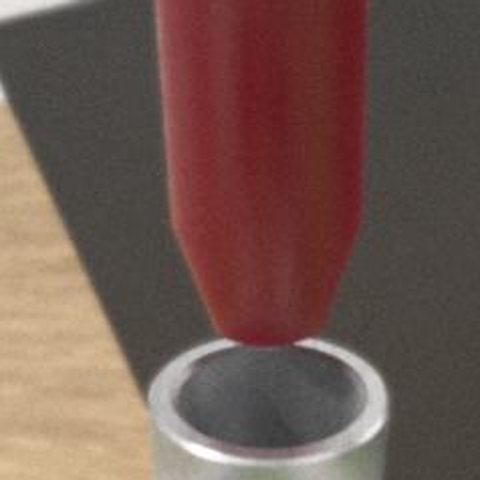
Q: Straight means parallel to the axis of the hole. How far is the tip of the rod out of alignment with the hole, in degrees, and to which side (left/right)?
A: 1.8 degrees, right
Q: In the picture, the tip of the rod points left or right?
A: right
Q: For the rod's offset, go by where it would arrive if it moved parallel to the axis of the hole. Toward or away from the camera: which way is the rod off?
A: Away from the camera
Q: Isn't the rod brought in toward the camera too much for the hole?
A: No
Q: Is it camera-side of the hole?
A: No.
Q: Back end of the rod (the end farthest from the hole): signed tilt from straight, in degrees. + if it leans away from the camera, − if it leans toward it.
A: 5.4°
